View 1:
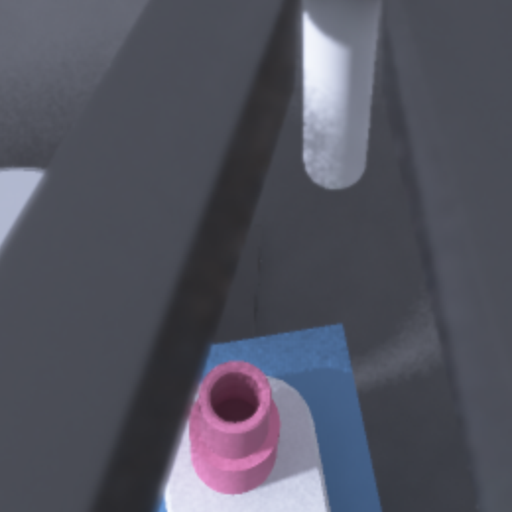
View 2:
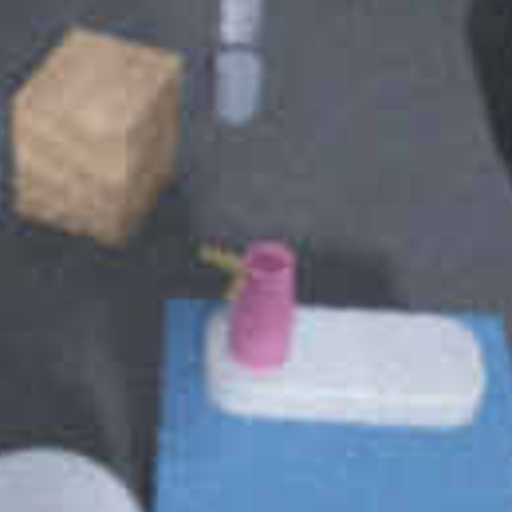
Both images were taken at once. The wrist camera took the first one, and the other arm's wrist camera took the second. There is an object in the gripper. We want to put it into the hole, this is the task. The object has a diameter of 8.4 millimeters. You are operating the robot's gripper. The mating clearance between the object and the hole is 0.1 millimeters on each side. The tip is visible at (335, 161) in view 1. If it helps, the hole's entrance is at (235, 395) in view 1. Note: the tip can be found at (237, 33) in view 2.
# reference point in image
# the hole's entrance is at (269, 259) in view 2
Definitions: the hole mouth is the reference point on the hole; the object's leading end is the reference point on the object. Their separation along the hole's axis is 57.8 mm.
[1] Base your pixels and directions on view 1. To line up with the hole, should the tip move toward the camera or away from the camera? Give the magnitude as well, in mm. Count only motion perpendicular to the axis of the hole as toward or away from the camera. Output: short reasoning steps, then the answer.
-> View 1: tip at (335, 161), hole at (235, 395)
View 2: tip at (237, 33), hole at (269, 259)
Let g be the gap along the axis, d the offset away from view 1's camera, and s the offset to the right in view 1
s ≈ 11.4 mm
In view 1 it looks 31.3 mm out along the axis: 0.3 g + 0.95 d - 0.08 s = 31.3
In view 2 it looks 51.1 mm out along the axis: 0.72 g + 0.11 d + 0.69 s = 51.1
Solving: g = 57.6 mm, d = 15.7 mm
=> Toward, 15.7 mm

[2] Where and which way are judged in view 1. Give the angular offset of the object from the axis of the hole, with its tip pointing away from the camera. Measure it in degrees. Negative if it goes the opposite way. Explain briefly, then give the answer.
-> If it were straight, the object would be seen about 28° from end-on
It's seen about 25° from end-on
Its back end leans 28 - 25 = 3° toward the camera, so its tip points away from the camera
=> 3

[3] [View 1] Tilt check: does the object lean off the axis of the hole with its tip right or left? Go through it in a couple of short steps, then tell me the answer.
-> Tip at (335, 161)
30 mm back along its center line: (339, 51)
If it were straight, that would be at (354, 43)
The difference has a component of 13.6 px left
At about 8.45 px/mm, that's 13.6 / 8.45 = 1.6 mm
Its back end leans asin(1.6 / 30) = 3° that way, so its tip points right
=> Right

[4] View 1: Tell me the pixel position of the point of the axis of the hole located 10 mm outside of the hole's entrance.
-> (236, 376)

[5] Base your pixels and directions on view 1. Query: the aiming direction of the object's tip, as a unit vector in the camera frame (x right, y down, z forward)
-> [-0.02, 0.52, 0.85]

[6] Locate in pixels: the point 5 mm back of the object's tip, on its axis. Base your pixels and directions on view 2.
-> (239, 16)

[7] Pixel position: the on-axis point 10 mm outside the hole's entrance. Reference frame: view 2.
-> (273, 230)

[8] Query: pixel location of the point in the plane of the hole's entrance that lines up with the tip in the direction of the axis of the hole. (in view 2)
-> (222, 215)

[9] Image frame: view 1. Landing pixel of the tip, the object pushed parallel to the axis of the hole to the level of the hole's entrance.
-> (310, 314)
